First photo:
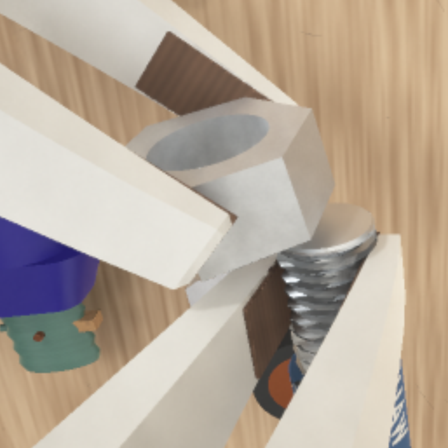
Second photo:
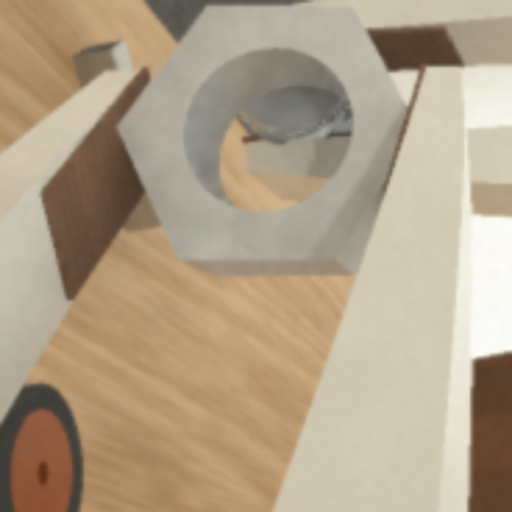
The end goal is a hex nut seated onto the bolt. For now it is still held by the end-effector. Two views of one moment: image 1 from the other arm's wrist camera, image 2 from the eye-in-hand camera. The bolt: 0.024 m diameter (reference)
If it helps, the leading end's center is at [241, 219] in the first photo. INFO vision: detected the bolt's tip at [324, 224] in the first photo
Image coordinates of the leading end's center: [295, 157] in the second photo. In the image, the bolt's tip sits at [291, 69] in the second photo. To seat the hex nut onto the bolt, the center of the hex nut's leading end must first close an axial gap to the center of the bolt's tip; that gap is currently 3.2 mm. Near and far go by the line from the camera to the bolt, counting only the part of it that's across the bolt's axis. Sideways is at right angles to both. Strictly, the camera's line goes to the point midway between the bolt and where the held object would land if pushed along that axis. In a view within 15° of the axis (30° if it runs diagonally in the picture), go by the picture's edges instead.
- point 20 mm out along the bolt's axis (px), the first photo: [311, 145]
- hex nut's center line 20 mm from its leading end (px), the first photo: [209, 142]
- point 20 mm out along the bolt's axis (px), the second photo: [257, 19]
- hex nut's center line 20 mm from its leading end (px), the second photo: [269, 128]
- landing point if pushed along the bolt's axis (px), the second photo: [300, 163]
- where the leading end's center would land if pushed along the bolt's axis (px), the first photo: [244, 232]
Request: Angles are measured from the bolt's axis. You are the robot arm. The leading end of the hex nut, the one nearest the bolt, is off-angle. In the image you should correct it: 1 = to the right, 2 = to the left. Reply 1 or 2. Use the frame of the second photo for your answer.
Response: 1
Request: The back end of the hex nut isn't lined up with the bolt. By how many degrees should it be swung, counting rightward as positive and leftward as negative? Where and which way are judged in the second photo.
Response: -5°
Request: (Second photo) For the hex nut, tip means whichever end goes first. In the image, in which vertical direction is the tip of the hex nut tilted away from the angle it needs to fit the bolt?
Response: Up
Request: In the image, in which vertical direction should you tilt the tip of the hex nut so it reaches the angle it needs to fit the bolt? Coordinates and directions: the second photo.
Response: Down
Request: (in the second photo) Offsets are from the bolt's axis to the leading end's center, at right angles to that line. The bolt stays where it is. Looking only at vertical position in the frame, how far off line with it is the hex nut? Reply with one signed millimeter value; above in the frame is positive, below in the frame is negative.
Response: -17 mm
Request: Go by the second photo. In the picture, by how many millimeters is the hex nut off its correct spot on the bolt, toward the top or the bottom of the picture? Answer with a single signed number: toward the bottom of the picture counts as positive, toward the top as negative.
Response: +17 mm
